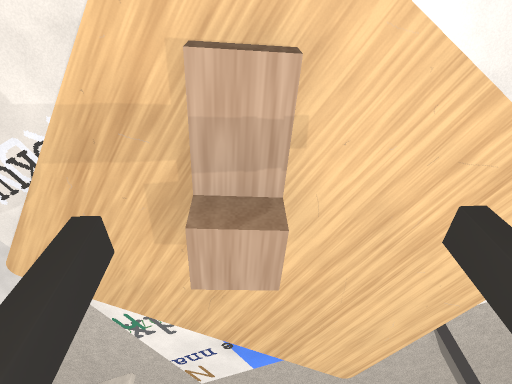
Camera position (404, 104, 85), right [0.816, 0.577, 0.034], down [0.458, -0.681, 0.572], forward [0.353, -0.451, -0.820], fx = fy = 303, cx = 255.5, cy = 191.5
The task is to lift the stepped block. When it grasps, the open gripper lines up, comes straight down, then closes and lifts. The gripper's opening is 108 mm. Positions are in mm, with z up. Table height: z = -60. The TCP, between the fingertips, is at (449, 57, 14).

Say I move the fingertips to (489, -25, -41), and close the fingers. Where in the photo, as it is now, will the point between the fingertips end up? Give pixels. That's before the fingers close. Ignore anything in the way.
(241, 279)

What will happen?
The fingers miss it, and close on air.
